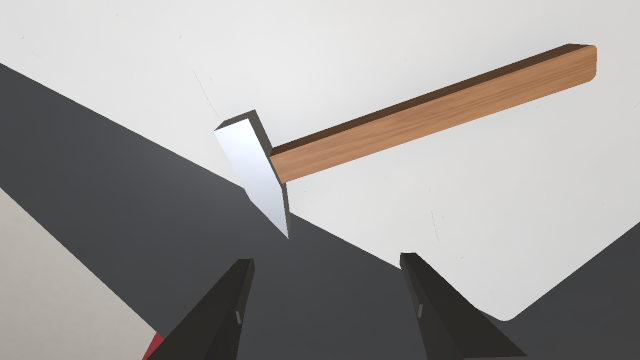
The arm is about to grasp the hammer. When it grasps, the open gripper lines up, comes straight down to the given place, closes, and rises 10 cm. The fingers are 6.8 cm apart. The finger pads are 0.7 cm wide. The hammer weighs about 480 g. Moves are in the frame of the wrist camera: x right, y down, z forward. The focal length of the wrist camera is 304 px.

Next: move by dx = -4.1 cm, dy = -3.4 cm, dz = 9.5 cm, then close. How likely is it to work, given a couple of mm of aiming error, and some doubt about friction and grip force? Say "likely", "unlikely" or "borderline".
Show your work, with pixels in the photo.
Open fingertips: (228, 186) and (315, 183)
Their height above the table: 1.5 cm
Way in: clear.
The fingers overlap it by 1.1 cm from their tips.
Width at the pads: 2.7 cm
Once gripped, the pads press on it about 10° from head-on.
Weight: about 480 g
Center of mass: (278, 162), 2.0 cm horizontally from the middle of where it's gripped
The pads can hold that.
Answer: likely
